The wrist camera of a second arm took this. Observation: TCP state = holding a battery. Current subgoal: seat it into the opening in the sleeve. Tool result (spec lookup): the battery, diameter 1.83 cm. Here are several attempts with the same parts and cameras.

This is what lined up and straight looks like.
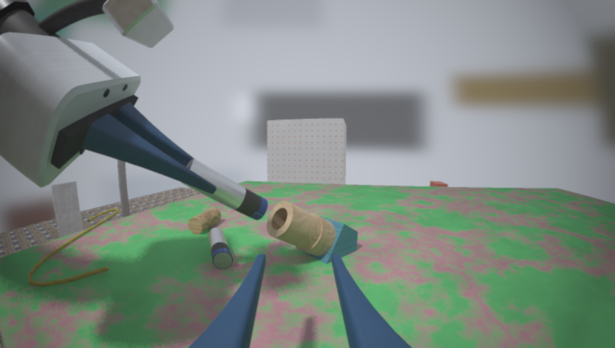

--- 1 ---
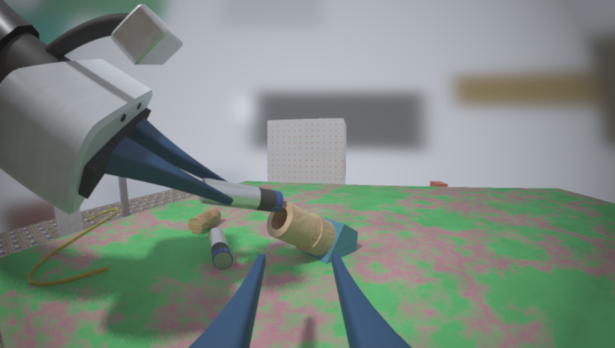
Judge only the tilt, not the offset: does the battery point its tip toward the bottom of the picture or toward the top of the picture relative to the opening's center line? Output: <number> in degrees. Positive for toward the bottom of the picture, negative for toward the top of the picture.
-17
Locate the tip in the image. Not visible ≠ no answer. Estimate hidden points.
[277, 201]
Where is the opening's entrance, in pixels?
[279, 218]
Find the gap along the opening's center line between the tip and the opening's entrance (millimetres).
5.1 mm

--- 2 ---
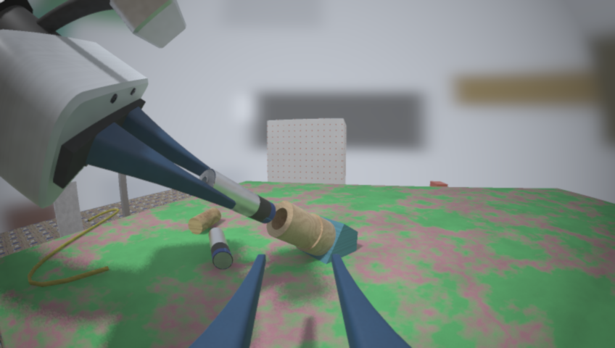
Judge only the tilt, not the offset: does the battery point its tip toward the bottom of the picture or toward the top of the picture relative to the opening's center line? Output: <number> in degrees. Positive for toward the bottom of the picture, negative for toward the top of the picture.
0
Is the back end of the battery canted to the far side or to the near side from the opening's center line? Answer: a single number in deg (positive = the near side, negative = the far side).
18
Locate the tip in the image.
[266, 212]
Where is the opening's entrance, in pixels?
[279, 218]
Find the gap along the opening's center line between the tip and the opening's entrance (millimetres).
12.5 mm

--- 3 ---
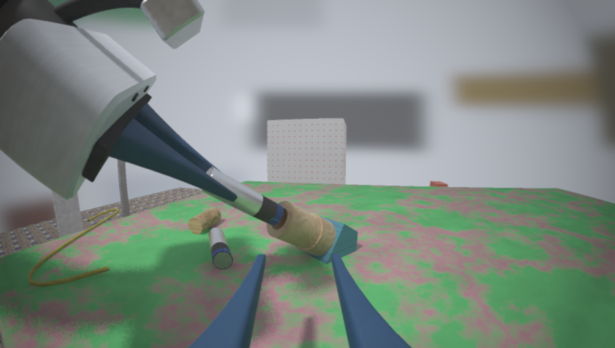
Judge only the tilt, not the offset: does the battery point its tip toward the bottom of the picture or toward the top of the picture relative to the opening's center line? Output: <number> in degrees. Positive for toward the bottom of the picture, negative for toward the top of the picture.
0
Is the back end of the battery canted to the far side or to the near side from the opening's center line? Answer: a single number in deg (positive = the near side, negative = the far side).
0
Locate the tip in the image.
[276, 215]
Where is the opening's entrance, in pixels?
[279, 218]
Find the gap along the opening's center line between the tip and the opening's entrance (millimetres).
5.1 mm

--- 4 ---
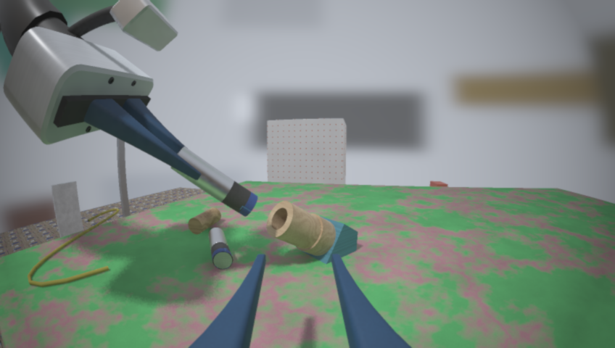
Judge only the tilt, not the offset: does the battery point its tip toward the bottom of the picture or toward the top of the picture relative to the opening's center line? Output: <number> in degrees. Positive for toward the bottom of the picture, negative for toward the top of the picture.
5
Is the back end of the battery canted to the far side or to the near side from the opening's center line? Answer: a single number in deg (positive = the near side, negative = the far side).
-13
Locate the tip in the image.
[251, 206]
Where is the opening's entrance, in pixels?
[279, 218]
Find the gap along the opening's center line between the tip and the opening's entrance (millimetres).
30.1 mm

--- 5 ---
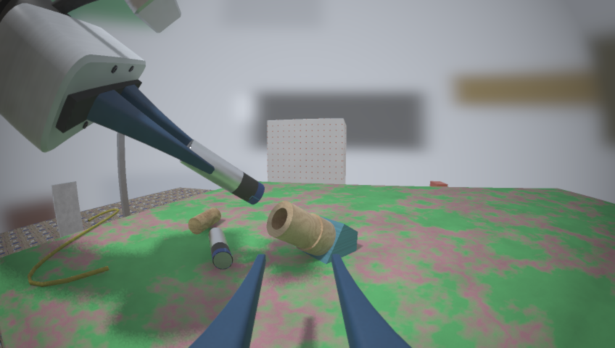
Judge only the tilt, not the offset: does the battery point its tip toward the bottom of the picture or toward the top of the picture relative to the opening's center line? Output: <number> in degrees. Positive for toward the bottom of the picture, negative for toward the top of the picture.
2
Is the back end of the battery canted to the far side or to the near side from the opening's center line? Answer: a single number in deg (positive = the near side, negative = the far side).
1
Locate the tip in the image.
[257, 194]
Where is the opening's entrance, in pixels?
[279, 218]
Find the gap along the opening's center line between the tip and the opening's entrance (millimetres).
25.9 mm

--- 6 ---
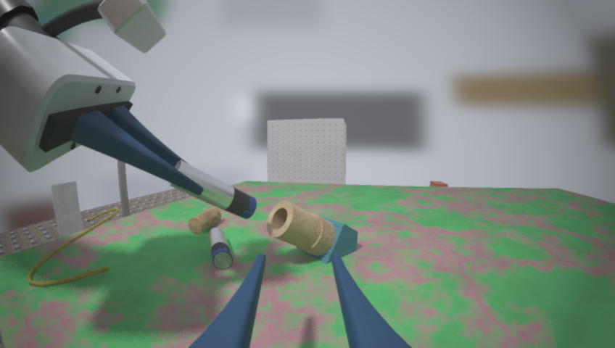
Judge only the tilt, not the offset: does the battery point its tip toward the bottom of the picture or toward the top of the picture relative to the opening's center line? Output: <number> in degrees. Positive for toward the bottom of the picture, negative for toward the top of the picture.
-2
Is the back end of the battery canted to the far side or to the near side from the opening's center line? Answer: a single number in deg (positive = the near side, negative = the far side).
4
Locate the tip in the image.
[249, 208]
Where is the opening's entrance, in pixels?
[279, 218]
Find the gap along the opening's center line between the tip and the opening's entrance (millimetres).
26.8 mm

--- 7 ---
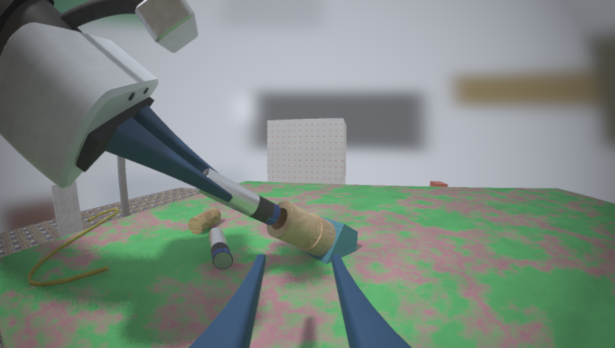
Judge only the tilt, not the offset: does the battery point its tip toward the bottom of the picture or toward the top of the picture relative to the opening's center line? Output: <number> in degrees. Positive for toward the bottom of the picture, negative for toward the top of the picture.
-1
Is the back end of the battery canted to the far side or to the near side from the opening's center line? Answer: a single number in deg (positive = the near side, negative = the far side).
0
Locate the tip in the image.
[273, 215]
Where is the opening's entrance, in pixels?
[279, 218]
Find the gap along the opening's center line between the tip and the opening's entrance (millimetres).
6.7 mm
